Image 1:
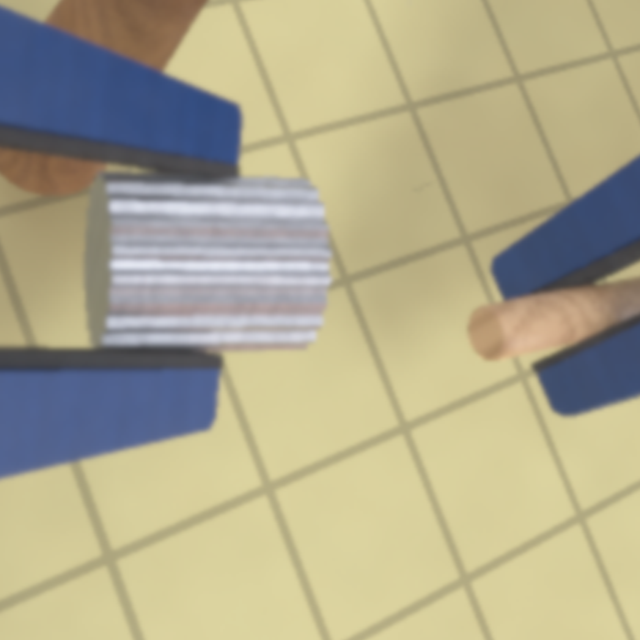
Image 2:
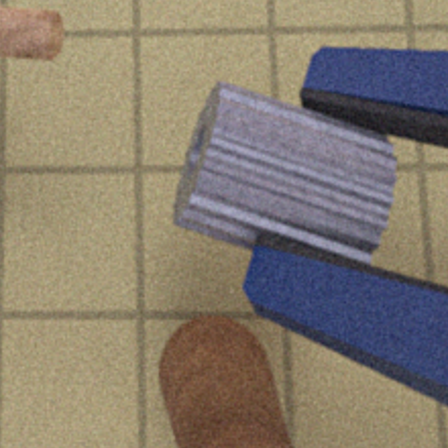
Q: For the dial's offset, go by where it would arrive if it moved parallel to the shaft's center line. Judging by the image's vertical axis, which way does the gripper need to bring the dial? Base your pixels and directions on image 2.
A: Up
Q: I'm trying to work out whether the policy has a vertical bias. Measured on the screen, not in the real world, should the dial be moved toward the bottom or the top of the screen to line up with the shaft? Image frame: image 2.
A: Top
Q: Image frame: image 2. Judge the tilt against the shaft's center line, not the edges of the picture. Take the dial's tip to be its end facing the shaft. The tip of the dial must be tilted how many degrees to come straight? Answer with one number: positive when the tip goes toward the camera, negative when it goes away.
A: -17.0°
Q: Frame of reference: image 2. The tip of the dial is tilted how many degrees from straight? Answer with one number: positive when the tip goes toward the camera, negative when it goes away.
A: +17.0°
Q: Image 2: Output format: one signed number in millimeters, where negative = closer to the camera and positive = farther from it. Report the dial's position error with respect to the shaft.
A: 5.6
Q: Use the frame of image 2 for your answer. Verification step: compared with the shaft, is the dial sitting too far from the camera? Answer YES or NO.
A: YES
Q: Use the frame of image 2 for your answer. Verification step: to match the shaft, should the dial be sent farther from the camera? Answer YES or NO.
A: NO
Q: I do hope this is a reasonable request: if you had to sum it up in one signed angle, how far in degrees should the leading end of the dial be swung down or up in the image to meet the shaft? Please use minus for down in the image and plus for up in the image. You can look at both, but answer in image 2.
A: -13.4°
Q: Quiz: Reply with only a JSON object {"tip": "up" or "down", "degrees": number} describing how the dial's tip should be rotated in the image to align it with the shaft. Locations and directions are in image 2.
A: {"tip": "down", "degrees": 13.4}
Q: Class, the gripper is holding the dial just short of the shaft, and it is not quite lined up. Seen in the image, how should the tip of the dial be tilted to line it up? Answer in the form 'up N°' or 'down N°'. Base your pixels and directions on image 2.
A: down 13.4°
